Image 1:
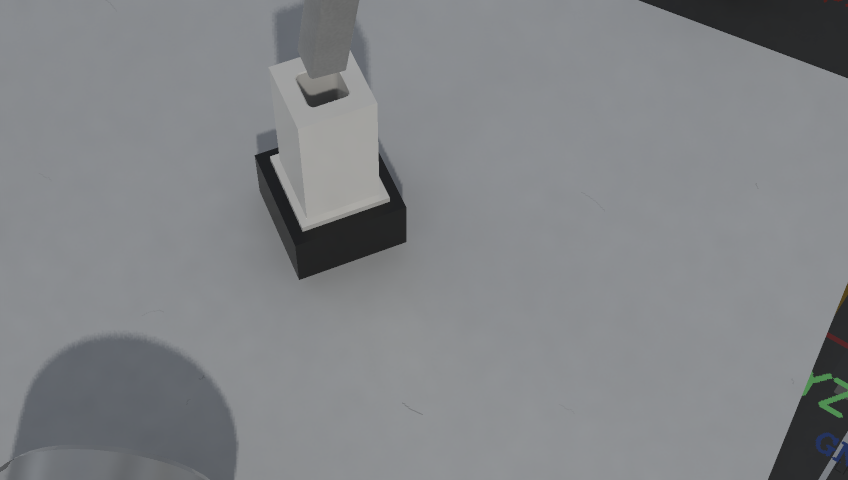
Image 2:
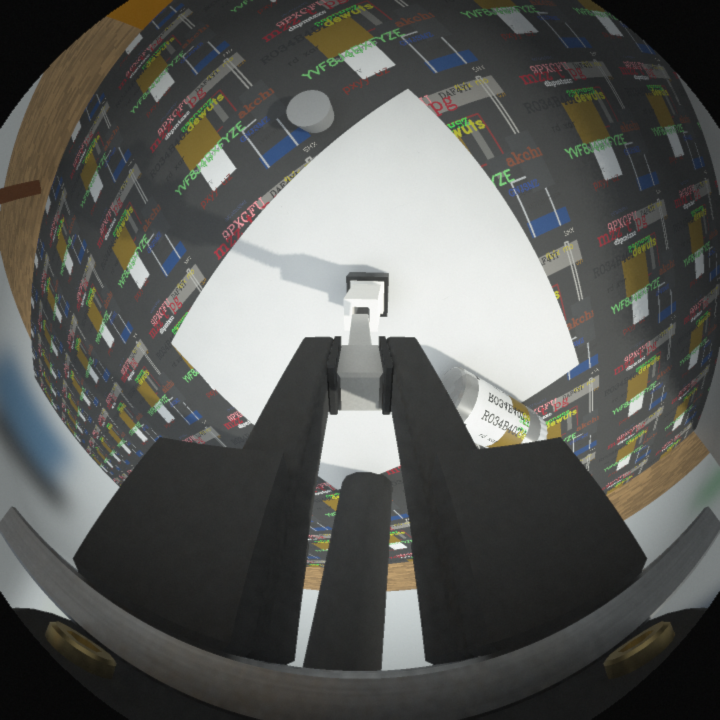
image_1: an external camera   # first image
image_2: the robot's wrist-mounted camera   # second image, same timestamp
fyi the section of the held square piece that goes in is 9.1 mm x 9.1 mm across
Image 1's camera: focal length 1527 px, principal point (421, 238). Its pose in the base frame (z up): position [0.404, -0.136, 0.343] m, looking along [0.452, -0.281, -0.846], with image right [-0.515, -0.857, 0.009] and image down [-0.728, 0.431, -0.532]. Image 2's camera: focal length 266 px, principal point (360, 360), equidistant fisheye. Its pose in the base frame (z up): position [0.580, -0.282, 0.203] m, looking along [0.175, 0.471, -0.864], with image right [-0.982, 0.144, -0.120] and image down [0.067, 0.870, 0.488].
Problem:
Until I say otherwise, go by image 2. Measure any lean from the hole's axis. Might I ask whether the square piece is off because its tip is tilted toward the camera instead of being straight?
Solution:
No
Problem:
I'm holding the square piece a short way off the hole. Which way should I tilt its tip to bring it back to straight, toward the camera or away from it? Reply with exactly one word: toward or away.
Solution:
toward
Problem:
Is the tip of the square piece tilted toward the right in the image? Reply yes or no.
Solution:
no
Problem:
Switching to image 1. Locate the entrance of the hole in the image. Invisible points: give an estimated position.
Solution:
(322, 84)
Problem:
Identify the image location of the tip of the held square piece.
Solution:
(321, 59)
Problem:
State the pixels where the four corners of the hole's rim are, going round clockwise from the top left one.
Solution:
(294, 75), (335, 62), (351, 94), (309, 107)
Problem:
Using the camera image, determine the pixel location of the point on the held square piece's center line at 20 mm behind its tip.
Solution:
(330, 7)
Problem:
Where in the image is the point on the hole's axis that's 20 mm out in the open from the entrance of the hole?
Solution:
(318, 30)
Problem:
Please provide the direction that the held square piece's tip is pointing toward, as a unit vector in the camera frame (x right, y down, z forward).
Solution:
[-0.15, 0.47, 0.87]
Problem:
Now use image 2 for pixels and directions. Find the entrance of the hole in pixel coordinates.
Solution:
(360, 315)
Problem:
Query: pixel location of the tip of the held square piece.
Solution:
(359, 321)
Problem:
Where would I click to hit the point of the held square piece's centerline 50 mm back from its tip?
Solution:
(359, 357)
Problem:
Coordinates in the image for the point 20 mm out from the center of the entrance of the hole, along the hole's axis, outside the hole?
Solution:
(356, 328)
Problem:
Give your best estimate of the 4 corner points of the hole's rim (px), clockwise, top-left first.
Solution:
(351, 306), (369, 307), (369, 323), (352, 323)
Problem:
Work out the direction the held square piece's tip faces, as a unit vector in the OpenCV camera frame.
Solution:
[0.00, -0.40, 0.92]
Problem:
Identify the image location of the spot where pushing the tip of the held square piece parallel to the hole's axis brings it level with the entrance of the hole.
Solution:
(362, 315)
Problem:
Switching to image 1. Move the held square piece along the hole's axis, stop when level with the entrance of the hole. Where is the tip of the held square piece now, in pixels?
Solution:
(323, 87)
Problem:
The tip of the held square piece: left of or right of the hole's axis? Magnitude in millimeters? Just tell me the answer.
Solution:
0 mm
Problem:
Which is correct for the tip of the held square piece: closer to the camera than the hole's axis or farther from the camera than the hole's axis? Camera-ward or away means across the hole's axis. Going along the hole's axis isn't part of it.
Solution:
Closer
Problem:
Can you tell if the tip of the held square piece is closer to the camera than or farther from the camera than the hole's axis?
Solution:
Closer
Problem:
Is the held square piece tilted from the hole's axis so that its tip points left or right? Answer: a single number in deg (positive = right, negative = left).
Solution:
-8
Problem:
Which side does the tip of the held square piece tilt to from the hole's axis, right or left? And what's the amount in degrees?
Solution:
Left, 8 degrees
